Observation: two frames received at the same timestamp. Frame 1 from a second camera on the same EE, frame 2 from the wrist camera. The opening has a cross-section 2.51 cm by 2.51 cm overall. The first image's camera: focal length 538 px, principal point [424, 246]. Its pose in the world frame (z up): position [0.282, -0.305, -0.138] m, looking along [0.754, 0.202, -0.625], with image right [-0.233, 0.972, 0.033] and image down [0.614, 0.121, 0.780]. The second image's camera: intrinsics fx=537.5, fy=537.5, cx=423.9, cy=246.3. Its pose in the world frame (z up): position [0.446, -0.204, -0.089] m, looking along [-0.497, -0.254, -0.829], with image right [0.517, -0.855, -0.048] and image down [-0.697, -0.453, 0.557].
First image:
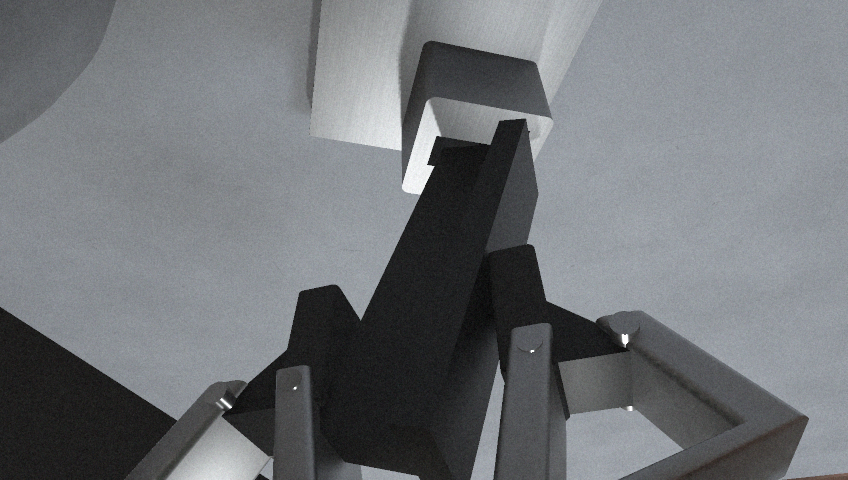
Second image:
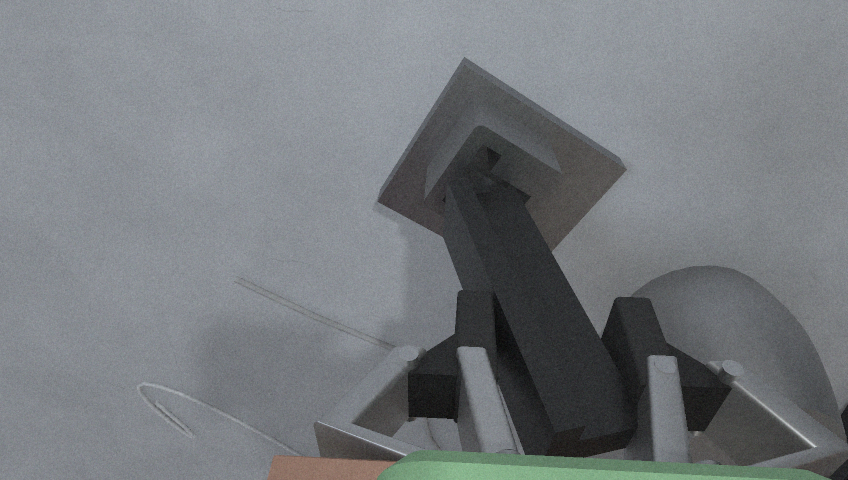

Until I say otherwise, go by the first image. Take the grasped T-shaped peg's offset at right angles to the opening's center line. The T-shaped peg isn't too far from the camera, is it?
No, it isn't.
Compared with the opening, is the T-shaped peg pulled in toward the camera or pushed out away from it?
Pulled in
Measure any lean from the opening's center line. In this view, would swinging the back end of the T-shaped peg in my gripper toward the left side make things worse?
Yes
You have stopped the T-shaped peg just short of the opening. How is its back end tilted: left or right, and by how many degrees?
Left, 17°
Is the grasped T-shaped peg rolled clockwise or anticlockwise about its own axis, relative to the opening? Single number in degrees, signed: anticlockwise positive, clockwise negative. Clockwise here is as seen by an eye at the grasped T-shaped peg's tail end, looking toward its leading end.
30
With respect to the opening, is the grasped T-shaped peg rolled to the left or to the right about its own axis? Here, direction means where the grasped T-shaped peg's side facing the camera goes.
left
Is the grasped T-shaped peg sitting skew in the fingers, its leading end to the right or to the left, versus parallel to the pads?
right
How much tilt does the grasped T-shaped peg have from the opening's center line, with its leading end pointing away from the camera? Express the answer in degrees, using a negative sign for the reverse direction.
9
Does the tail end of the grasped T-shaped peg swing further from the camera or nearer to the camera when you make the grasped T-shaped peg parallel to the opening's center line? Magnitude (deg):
9° further
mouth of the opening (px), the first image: [473, 157]
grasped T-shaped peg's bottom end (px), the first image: [488, 160]
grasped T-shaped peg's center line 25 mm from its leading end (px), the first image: [467, 219]
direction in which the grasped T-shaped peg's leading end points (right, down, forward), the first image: [0.29, -0.68, 0.67]
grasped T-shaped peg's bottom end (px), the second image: [479, 205]
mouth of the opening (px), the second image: [492, 191]
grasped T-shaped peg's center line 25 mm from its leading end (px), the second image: [504, 257]
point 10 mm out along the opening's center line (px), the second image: [493, 205]
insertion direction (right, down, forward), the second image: [0.05, -0.56, 0.83]
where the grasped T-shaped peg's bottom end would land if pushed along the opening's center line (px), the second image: [478, 197]
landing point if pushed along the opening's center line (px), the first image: [486, 147]
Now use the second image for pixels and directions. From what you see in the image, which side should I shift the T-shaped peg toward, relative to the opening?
The right
